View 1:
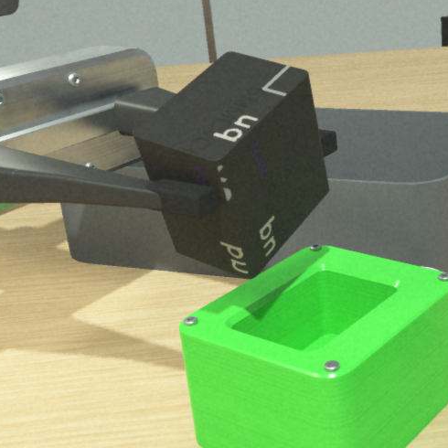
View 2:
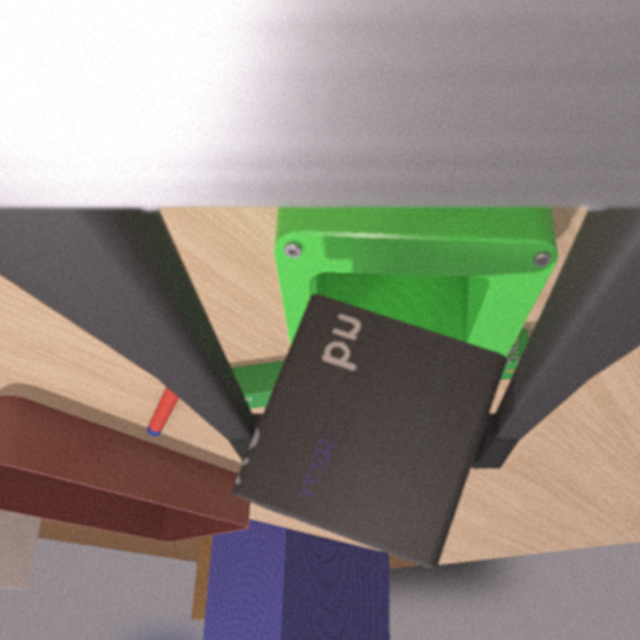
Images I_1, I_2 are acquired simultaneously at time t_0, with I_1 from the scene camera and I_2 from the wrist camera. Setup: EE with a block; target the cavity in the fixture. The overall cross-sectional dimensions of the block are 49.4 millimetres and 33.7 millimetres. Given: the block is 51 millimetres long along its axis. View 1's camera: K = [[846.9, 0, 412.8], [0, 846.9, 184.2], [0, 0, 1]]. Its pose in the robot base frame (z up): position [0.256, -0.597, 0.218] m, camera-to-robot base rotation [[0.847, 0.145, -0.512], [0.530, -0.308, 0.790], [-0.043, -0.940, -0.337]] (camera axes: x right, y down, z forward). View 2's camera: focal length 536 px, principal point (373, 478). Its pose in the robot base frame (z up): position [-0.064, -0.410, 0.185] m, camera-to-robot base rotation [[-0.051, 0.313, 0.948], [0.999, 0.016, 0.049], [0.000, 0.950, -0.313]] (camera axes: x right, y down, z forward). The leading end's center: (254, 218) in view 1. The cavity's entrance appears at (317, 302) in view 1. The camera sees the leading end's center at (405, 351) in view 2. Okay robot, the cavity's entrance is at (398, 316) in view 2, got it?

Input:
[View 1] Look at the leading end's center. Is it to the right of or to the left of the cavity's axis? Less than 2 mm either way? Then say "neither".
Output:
Left
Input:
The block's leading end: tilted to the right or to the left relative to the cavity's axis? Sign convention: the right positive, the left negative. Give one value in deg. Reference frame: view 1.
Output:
6
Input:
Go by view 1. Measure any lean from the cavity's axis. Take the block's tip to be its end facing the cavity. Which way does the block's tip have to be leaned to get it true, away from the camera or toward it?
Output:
Toward
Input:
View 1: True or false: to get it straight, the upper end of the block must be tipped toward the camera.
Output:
False
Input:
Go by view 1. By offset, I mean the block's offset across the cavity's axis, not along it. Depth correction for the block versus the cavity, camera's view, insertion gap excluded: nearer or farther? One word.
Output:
nearer
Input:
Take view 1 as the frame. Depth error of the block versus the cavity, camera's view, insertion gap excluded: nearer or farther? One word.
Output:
farther
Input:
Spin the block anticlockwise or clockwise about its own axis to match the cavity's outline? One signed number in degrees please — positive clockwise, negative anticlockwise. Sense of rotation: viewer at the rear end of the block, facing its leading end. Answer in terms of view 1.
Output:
3
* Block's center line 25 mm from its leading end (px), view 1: (240, 164)
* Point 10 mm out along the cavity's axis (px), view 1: (314, 276)
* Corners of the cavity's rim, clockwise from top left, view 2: (314, 276), (493, 282), (466, 349), (320, 345)
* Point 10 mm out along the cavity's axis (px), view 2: (399, 343)
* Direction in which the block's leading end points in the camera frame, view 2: [0.34, -0.93, 0.14]
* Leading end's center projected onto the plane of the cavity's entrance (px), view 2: (404, 264)
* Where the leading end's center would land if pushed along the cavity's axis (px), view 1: (262, 289)
